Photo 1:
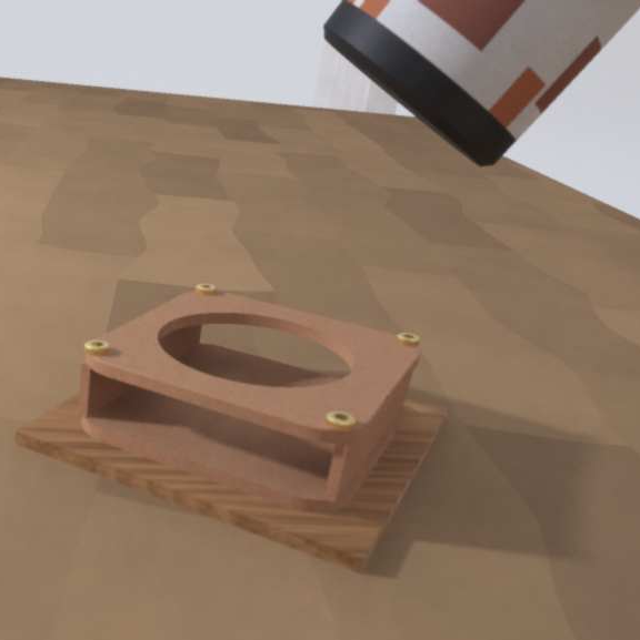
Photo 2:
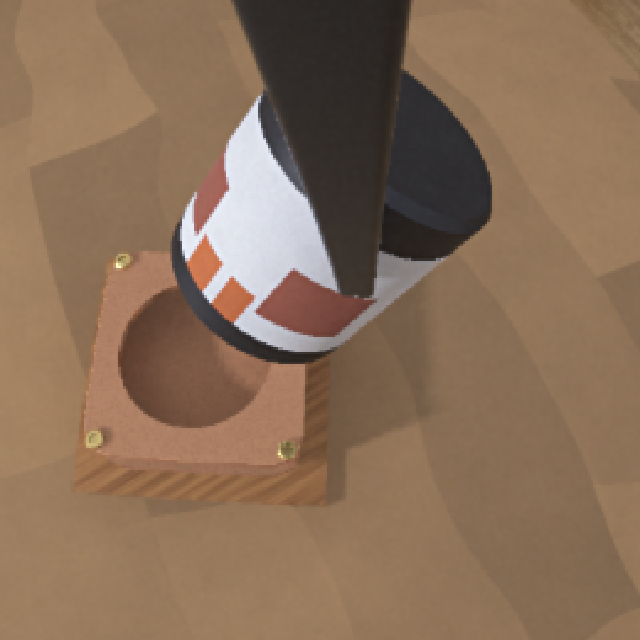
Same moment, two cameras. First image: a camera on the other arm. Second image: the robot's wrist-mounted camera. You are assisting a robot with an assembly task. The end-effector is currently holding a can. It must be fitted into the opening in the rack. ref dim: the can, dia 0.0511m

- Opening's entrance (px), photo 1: (255, 346)
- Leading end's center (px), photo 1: (402, 102)
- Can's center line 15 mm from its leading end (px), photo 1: (450, 45)
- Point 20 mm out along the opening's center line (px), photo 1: (266, 280)
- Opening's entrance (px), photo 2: (193, 351)
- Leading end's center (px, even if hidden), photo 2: (263, 277)
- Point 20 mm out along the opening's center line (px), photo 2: (186, 329)
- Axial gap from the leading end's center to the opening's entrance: 70.8 mm
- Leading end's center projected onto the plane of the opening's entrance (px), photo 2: (267, 372)
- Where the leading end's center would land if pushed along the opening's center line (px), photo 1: (340, 378)
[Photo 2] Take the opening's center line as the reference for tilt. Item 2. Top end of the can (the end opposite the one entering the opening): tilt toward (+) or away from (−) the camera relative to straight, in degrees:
-3.1°
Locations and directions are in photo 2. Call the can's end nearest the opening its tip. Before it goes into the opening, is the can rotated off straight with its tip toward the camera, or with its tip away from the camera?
It's rotated with its tip toward the camera.
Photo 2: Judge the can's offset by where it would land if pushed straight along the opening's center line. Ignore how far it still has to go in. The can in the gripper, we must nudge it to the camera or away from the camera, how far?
Away from the camera, 14.0 mm.
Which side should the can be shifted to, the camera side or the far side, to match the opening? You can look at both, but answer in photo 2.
The far side, 14.0 mm.
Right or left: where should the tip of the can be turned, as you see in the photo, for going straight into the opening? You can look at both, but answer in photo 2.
right
